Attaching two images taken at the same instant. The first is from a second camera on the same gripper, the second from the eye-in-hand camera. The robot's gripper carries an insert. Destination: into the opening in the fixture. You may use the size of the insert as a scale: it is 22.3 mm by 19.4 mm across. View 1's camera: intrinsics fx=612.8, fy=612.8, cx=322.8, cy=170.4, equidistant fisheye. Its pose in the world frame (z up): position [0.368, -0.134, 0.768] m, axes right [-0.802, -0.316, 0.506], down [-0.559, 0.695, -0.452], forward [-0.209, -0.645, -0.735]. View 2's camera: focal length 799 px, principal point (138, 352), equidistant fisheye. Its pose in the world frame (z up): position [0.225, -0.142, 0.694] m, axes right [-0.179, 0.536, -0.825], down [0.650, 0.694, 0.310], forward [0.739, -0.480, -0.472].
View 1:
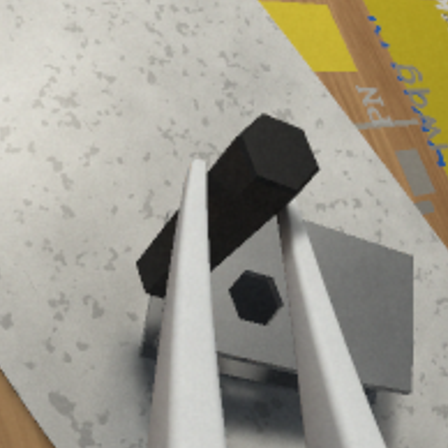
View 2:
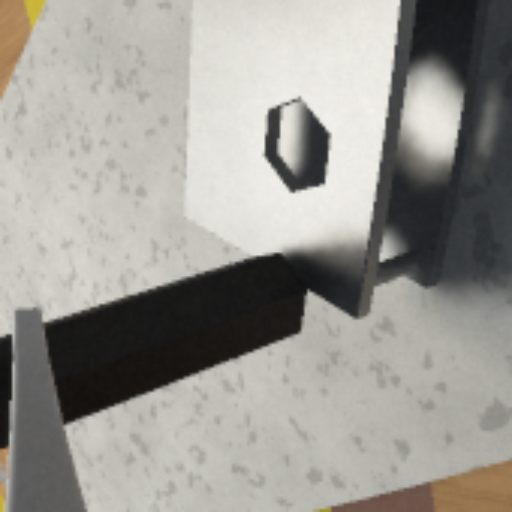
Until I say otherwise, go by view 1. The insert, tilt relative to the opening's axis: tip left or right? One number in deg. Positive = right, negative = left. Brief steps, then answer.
Tip at (164, 273)
50 mm back along its center line: (218, 216)
If it were straight, that would be at (217, 217)
The difference has a component of 1.5 px right
At about 3.4 px/mm, that's 1.5 / 3.4 = 0.4 mm
Its rear end leans asin(0.4 / 50) = 0° that way
Answer: 0
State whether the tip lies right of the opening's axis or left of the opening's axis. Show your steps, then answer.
Tip at (164, 273), opening at (256, 297)
Gap along the axis ≈ 2.0 mm
Pushed straight in, it lands at (163, 275)
Its miss has a component of 95.9 px left
Scale that way ≈ 2.64 px/mm
Offset = 95.9 / 2.64 = 36.3 mm
Answer: Left
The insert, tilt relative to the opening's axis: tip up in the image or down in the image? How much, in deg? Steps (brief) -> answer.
Tip at (164, 273)
50 mm back along its center line: (218, 216)
If it were straight, that would be at (217, 217)
The difference has a component of 1.3 px up in the image
At about 3.19 px/mm, that's 1.3 / 3.19 = 0.4 mm
Its rear end leans asin(0.4 / 50) = 0° that way
Answer: 0°
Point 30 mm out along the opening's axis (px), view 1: (294, 271)
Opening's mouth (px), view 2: (295, 146)
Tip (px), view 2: (279, 292)
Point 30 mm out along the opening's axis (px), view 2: (189, 170)
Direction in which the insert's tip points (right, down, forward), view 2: [0.83, -0.30, 0.47]
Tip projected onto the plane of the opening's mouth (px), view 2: (285, 290)
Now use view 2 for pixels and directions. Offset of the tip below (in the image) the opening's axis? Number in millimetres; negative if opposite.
31.4
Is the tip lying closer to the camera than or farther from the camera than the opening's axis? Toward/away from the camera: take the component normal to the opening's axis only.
Farther
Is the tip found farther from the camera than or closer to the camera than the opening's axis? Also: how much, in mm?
18.3 mm farther
